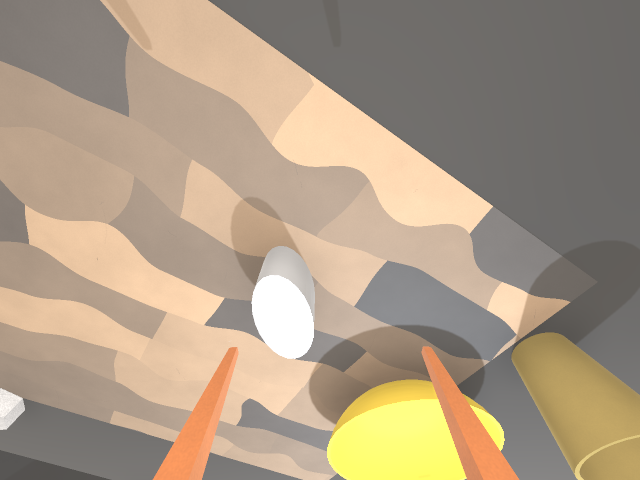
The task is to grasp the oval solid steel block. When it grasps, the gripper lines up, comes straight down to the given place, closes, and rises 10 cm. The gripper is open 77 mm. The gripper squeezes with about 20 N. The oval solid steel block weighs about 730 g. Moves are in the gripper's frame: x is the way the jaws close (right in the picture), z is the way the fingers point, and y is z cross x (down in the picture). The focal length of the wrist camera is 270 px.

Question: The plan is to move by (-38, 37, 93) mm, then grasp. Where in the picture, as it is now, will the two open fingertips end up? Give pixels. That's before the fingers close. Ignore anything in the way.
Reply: (229, 284) and (327, 284)

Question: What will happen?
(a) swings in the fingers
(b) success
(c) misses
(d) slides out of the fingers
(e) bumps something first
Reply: b

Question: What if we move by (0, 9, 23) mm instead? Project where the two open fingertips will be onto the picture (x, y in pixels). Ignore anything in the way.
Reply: (252, 324) and (404, 324)

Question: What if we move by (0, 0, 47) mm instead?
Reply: (260, 282) and (394, 281)
